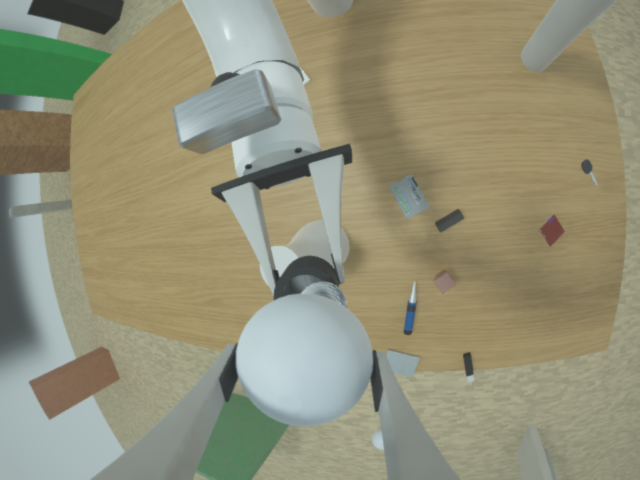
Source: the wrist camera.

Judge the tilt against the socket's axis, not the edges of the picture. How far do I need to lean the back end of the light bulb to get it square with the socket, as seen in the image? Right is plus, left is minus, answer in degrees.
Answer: 5°

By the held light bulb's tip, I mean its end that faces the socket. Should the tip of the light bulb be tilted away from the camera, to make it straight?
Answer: Yes

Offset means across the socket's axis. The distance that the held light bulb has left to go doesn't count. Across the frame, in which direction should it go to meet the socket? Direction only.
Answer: left

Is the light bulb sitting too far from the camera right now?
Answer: No

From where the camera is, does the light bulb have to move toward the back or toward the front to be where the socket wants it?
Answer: back
